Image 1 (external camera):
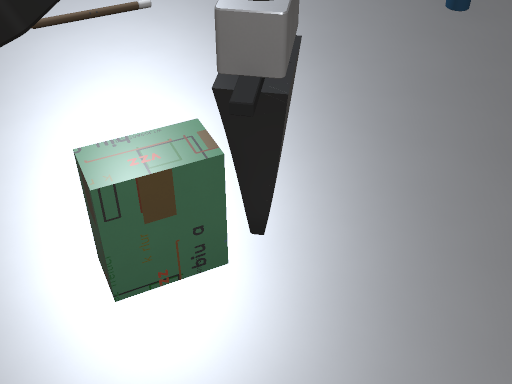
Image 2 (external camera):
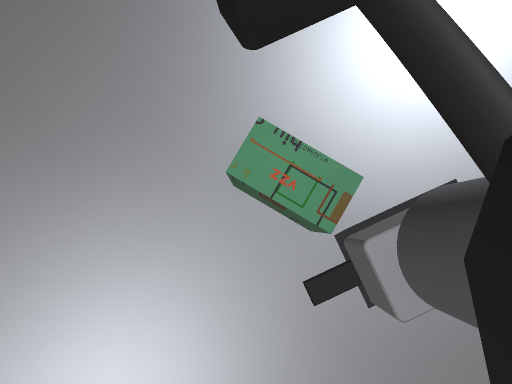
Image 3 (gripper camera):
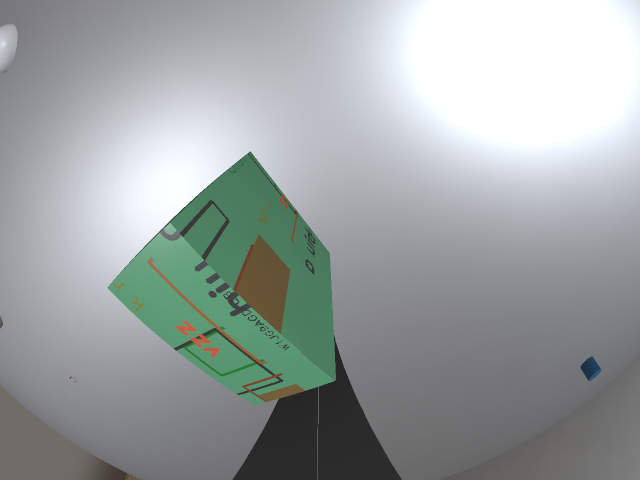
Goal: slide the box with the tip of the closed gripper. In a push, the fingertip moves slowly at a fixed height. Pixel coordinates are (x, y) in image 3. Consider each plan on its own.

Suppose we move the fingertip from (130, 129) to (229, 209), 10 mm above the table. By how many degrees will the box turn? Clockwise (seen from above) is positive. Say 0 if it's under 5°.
0

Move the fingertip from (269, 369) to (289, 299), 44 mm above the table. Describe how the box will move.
It slides, and turns counterclockwise by about 25° (seen from above).

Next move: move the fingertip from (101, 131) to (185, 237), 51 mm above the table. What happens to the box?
It slides along with almost no turn.
